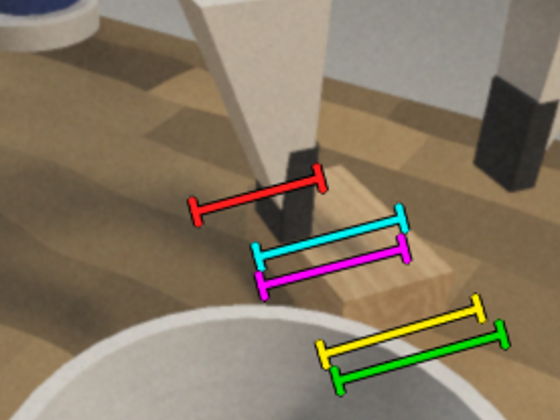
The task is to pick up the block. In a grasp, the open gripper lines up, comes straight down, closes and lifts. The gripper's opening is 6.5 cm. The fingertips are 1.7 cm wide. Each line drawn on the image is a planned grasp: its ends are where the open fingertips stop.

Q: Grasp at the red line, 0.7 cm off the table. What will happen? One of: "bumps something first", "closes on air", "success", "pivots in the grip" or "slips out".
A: closes on air
